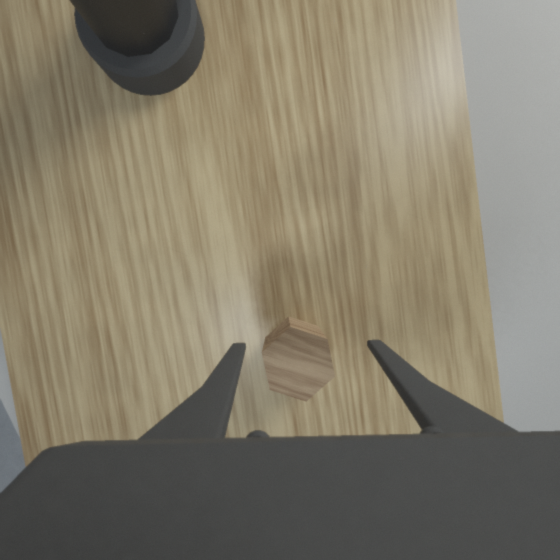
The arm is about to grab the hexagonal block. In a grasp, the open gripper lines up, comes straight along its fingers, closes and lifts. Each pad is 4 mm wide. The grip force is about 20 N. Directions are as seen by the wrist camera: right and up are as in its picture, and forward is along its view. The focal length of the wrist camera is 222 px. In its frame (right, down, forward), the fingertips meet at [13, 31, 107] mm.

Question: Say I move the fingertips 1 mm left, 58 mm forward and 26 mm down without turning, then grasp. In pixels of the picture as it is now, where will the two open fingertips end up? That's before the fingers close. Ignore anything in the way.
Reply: [256, 357] and [334, 355]

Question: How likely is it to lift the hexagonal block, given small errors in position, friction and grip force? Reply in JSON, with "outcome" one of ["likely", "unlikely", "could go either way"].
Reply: {"outcome": "likely"}
